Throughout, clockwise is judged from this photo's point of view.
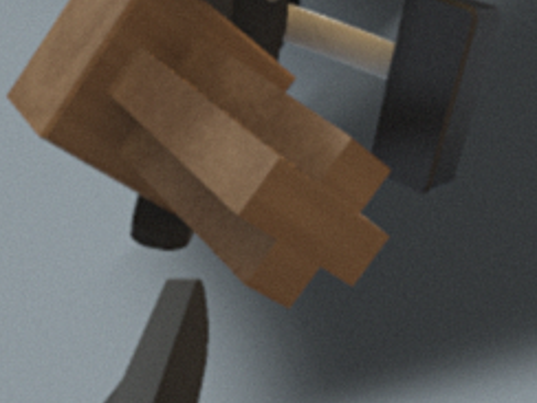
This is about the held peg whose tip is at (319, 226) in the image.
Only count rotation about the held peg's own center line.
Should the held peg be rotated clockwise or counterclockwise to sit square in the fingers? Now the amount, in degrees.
counterclockwise, 30 degrees
